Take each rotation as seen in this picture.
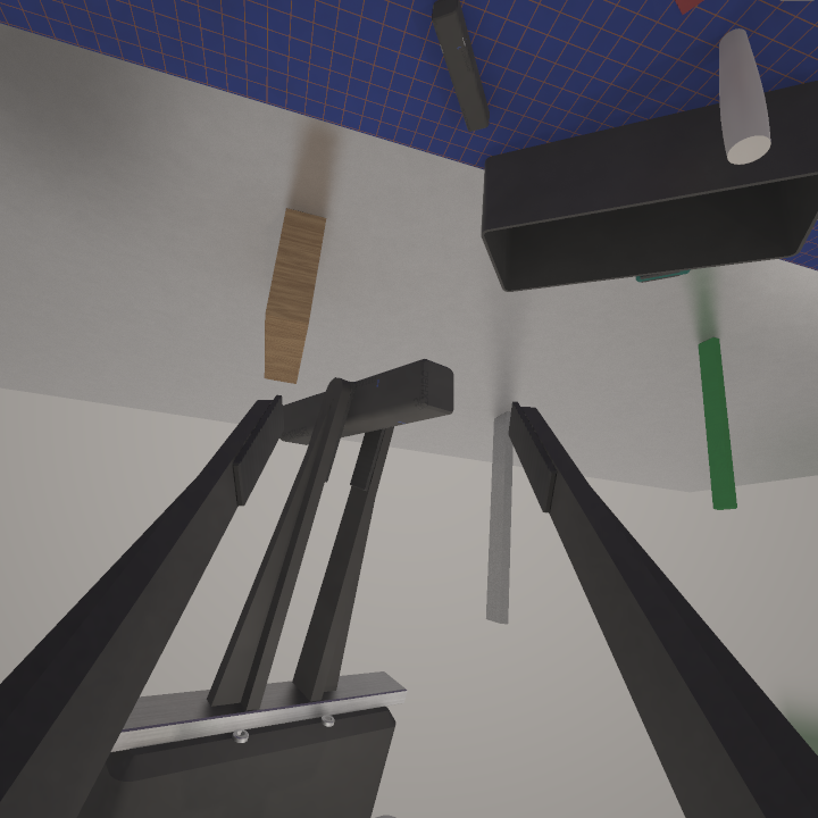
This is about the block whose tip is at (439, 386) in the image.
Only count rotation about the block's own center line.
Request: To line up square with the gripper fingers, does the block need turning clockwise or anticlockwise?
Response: clockwise
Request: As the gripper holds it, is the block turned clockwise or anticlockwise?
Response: anticlockwise
